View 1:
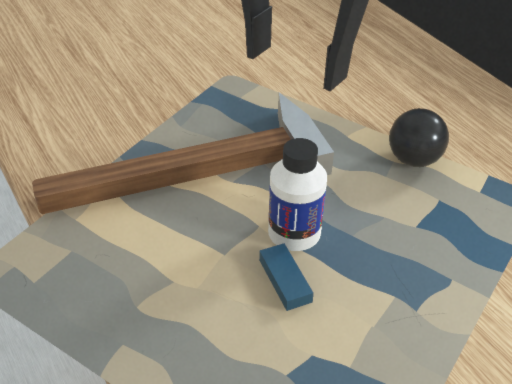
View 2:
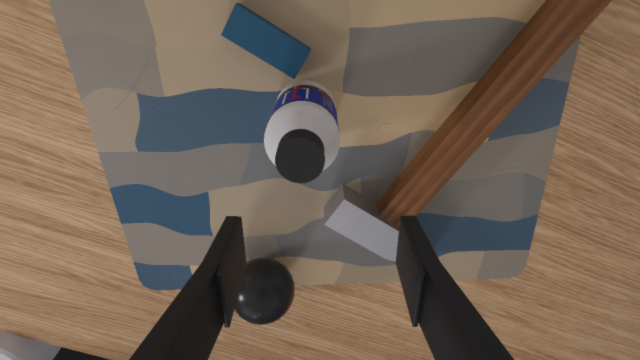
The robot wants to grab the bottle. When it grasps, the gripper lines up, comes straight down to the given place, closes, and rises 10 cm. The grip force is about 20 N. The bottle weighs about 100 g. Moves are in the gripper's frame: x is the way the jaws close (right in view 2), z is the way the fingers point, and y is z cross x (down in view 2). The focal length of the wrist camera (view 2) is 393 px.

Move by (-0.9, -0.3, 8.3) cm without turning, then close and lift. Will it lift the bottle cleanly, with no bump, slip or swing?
Yes
